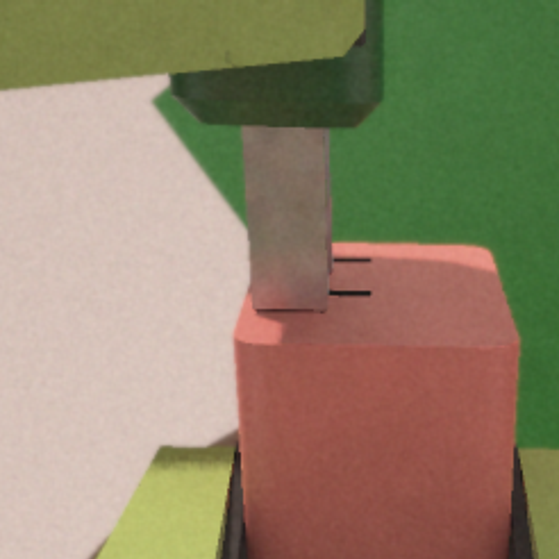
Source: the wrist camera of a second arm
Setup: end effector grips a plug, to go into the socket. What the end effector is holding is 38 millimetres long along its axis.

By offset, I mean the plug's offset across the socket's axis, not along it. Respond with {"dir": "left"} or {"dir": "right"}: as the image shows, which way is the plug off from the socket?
{"dir": "left"}

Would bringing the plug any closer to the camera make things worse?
Yes

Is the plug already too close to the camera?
Yes

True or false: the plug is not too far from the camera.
True
